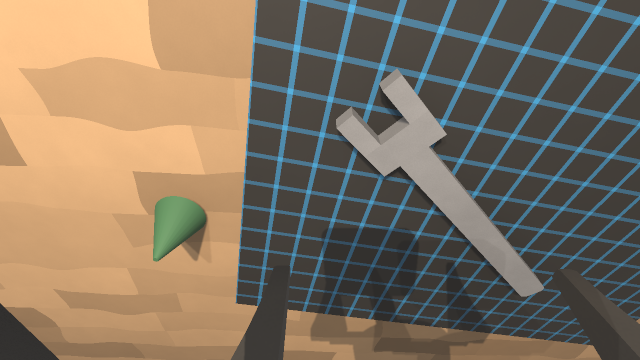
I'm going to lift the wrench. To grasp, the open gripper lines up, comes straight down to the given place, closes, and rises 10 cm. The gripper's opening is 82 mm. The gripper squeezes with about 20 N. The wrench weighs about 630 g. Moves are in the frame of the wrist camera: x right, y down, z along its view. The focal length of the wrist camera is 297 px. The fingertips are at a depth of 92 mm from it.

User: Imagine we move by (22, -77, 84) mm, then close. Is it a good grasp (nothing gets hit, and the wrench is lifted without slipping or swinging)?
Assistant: No.
